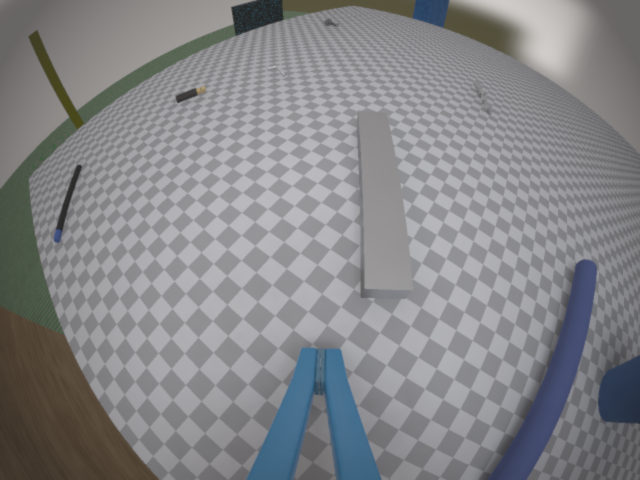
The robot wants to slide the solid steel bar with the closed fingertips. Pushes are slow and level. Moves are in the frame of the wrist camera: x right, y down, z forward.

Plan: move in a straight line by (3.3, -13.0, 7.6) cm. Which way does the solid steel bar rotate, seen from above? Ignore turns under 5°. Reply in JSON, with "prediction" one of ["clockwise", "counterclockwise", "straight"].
{"prediction": "straight"}
